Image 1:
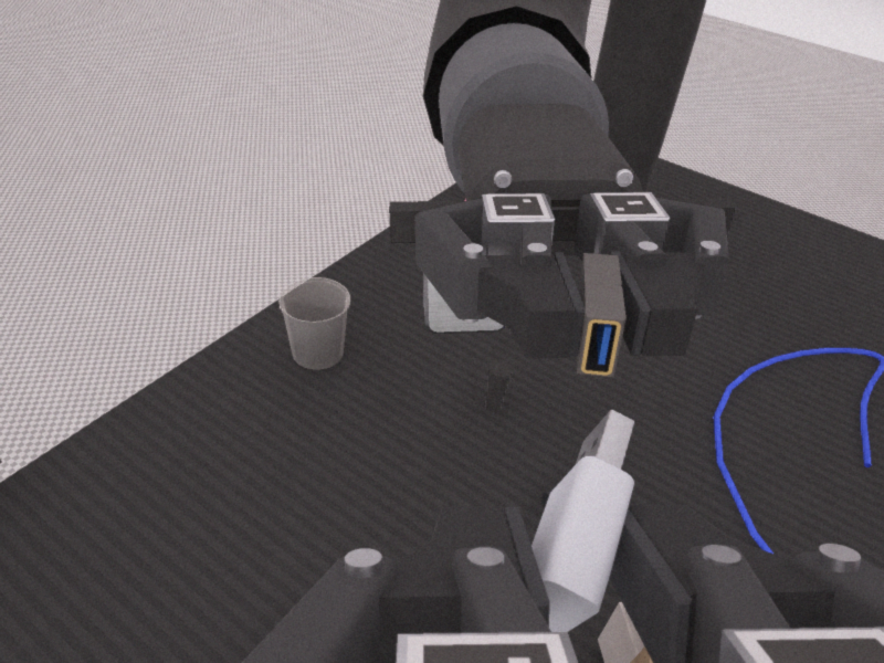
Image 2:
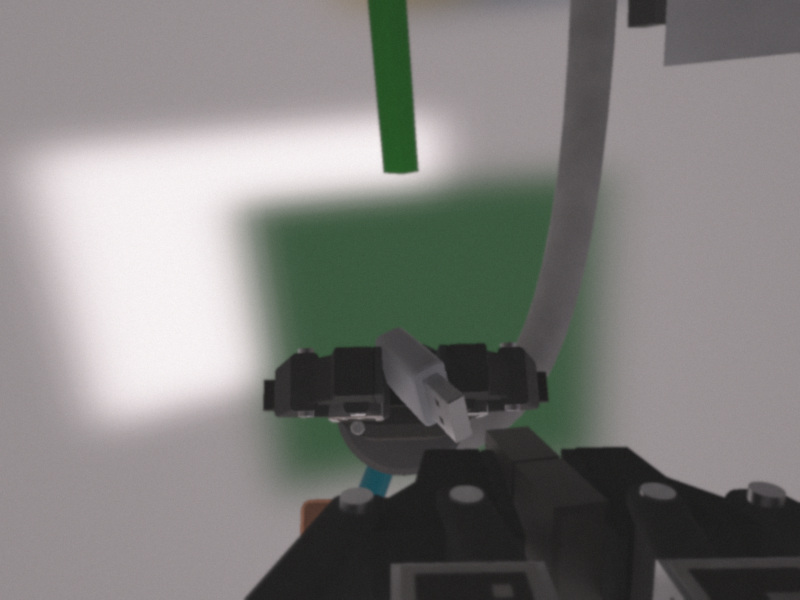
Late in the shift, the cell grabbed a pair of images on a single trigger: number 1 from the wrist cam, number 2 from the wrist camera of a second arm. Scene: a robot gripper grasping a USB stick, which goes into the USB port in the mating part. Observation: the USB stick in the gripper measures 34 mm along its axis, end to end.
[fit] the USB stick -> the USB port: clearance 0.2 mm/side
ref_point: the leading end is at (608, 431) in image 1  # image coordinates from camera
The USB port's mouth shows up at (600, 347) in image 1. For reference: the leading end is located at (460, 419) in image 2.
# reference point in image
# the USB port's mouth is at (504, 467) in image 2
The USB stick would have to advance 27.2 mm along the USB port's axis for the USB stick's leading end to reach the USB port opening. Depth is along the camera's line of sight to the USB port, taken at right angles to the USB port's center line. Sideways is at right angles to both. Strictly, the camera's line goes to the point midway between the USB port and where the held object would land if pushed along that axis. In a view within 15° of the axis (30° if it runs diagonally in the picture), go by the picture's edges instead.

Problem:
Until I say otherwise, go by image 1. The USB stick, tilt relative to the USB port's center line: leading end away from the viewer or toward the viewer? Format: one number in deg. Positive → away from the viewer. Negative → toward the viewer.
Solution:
-8

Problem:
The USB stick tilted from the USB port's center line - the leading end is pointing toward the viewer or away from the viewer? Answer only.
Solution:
toward

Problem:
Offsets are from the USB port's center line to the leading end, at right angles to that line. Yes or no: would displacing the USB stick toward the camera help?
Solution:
No

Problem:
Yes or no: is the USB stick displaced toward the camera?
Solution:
Yes

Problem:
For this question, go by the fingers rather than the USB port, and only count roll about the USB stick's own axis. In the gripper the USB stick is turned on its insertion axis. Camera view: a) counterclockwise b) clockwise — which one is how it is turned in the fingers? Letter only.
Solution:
b

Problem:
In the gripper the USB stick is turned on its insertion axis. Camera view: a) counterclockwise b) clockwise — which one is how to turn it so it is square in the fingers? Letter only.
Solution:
a

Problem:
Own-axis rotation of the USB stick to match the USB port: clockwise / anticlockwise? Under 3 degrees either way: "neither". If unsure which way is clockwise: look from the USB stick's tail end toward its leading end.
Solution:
anticlockwise

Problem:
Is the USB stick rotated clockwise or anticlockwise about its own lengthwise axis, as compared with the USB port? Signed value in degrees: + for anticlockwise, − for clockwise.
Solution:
-18

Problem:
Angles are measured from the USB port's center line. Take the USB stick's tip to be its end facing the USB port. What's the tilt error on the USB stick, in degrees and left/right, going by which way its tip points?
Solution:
16° right

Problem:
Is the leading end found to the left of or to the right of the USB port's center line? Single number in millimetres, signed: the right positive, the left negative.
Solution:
0.4
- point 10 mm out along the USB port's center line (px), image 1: (602, 377)
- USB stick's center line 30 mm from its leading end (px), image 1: (559, 585)
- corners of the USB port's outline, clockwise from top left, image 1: (592, 322), (617, 324), (608, 372), (584, 370)
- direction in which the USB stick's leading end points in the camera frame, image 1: [0.39, -0.67, 0.63]
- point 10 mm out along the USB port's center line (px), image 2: (486, 444)
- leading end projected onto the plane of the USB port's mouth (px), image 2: (505, 475)
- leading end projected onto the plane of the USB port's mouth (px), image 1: (602, 342)

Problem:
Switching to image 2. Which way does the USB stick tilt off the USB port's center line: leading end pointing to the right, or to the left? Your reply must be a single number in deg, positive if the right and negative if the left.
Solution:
5
